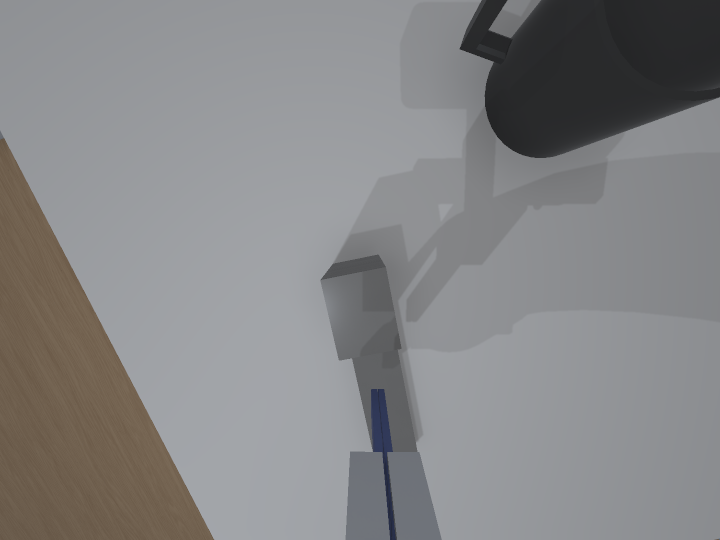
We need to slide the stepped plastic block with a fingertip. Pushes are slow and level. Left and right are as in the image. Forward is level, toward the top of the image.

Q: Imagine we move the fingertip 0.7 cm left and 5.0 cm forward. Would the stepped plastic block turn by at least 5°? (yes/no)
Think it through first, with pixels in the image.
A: The push goes from (377, 400) to (366, 325).
In the image, it goes mostly up.
The center of mass is at (368, 330). Projected to the push's height, it's at (369, 346).
The push's line passes through the center of mass.
Pushing up, through the center of mass, slides it with almost no turn.
Answer: no
